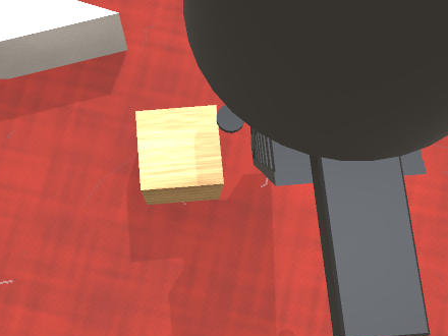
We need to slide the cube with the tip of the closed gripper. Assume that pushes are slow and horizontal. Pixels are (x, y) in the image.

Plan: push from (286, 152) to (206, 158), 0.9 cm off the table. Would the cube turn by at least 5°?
No
